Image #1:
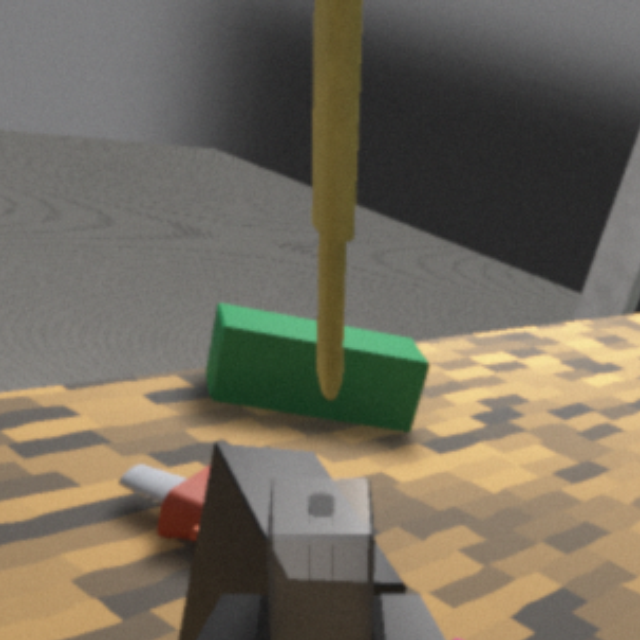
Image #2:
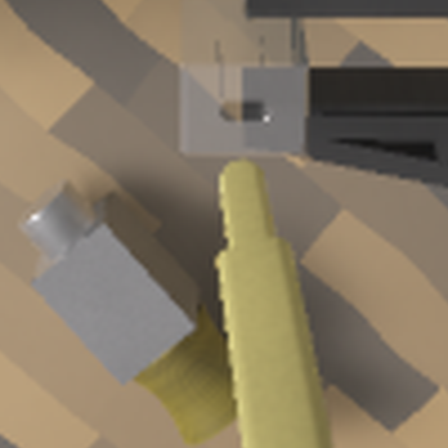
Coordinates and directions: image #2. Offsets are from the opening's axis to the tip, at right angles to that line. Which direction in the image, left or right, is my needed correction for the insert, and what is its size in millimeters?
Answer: Right, 0.9 mm

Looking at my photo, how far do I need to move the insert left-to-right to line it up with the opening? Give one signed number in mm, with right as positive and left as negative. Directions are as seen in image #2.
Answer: +0.9 mm

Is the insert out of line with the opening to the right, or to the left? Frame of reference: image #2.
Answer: left

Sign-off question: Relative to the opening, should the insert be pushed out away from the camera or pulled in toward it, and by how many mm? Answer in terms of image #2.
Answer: Out away from the camera, 0.8 mm

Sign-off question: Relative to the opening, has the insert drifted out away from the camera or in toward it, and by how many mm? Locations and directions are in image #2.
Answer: In toward the camera, 0.8 mm

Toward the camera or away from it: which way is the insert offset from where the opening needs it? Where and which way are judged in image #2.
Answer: Toward

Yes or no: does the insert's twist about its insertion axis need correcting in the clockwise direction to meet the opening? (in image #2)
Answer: Yes

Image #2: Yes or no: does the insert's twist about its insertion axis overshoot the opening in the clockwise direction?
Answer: No

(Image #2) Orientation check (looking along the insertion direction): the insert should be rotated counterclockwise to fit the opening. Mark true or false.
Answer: False

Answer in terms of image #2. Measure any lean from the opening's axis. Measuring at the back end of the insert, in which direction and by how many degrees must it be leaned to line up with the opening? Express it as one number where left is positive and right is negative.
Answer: +3°

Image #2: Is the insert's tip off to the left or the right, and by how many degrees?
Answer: The left, 3°

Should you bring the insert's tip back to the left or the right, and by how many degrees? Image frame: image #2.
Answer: The right, 3°
